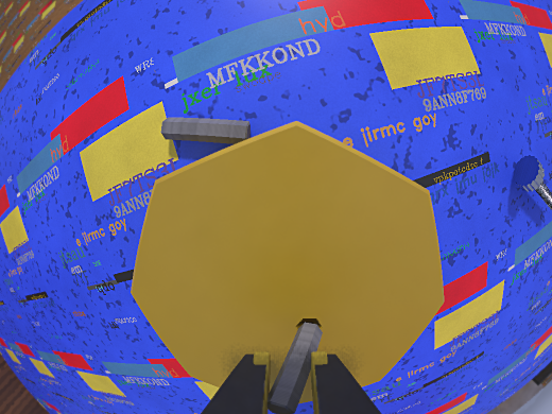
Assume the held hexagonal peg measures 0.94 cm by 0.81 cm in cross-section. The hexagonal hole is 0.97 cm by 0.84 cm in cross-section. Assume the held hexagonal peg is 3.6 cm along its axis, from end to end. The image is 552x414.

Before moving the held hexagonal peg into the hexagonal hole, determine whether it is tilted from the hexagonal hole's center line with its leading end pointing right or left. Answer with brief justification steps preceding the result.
Leading end at (310, 329)
30 mm back along its center line: (285, 394)
If it were straight, that would be at (318, 392)
The difference has a component of 34.0 px left
At about 3.47 px/mm, that's 34.0 / 3.47 = 9.8 mm
Its rear end leans asin(9.8 / 30) = 19° that way, so its leading end points right
Answer: right
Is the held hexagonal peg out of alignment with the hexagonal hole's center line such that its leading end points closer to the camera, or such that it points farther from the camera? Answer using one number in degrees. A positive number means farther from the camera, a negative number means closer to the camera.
-4
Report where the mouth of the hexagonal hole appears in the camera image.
(308, 327)
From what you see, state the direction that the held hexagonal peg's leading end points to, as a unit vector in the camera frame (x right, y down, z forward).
[0.30, -0.26, 0.92]
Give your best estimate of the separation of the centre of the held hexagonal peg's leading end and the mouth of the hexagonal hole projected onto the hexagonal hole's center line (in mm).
1.4 mm
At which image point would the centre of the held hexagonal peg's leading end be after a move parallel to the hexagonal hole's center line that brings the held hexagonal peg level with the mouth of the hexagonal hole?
(310, 327)
